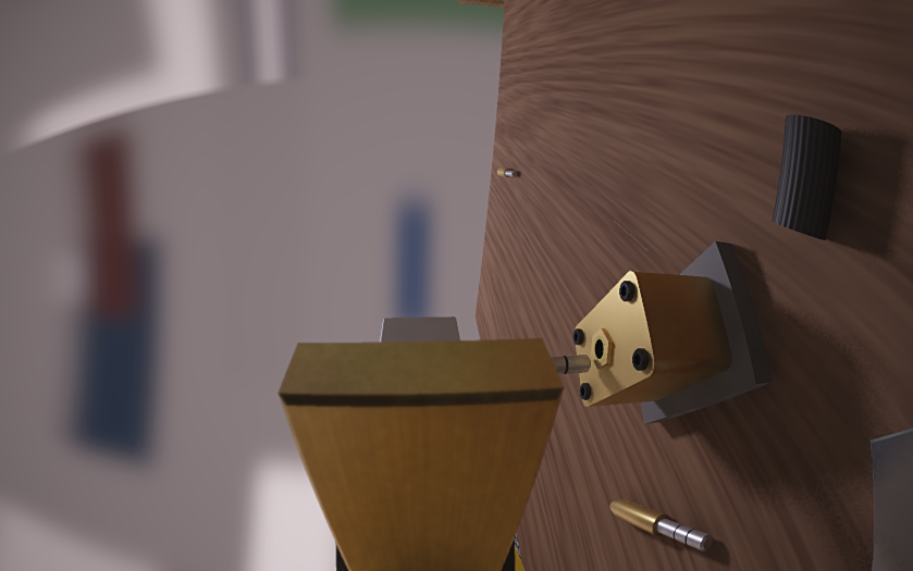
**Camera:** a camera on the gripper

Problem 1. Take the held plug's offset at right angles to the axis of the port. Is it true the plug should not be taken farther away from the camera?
Yes
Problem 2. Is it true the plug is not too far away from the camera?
No
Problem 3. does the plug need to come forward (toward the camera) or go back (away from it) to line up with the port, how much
forward, 5.5 mm
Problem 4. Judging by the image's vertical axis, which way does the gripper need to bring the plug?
Up
